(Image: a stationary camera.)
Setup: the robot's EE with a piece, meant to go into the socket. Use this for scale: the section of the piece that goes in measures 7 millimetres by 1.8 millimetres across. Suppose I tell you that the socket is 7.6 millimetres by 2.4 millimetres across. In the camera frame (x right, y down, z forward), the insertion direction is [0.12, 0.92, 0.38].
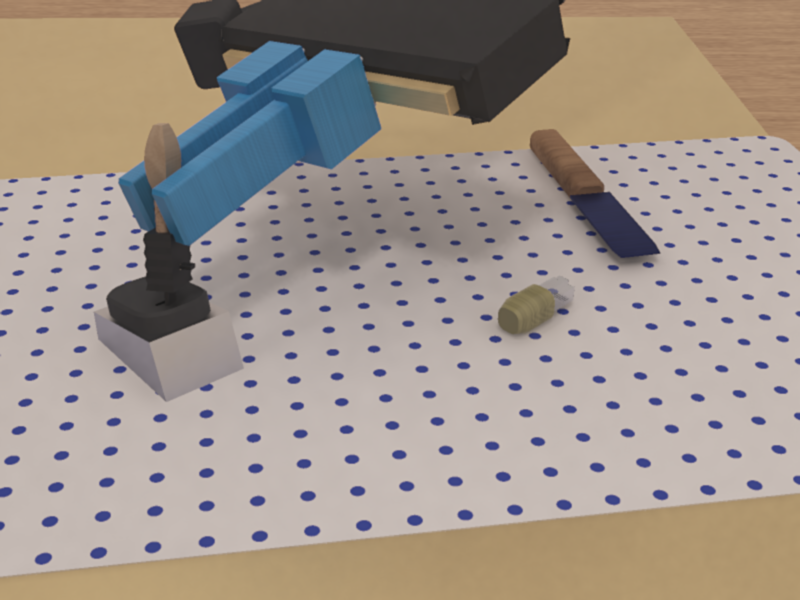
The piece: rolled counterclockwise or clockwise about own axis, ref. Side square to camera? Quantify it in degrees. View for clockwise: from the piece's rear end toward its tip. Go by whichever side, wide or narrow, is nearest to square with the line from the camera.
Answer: Clockwise, 25 deg

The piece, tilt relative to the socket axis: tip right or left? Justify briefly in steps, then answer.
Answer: Tip at [170, 302]
50 mm back along its center line: [163, 172]
If it were straight, that would be at [142, 176]
The difference has a component of 21.2 px right
At about 2.81 px/mm, that's 21.2 / 2.81 = 7.5 mm
Its rear end leans asin(7.5 / 50) = 9° that way, so its tip points left
Answer: Left

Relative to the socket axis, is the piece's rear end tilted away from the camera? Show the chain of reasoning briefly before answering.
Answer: Tip at [170, 302]
50 mm back along its center line: [163, 172]
If it were straight, that would be at [142, 176]
The difference has a component of 1.9 px away from the camera
At about 0.68 px/mm, that's 1.9 / 0.68 = 2.8 mm
Its rear end leans asin(2.8 / 50) = 3° that way, so its tip points toward the camera
Answer: Yes

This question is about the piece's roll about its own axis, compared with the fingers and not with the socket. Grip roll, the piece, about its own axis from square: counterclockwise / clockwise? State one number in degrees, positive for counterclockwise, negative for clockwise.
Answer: +30

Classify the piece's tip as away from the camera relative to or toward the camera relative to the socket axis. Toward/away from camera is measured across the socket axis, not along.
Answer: Toward

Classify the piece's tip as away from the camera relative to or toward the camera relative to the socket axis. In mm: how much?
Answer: Toward, 4.0 mm

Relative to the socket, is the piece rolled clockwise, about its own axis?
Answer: No
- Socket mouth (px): [164, 301]
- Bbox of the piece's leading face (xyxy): [164, 299, 176, 305]
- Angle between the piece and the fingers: 65 deg
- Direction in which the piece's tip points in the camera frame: [-0.01, 0.95, 0.30]
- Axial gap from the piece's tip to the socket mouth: 0.6 mm
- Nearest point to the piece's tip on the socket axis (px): [164, 300]
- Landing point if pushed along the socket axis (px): [171, 304]
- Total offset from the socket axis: 4.6 mm
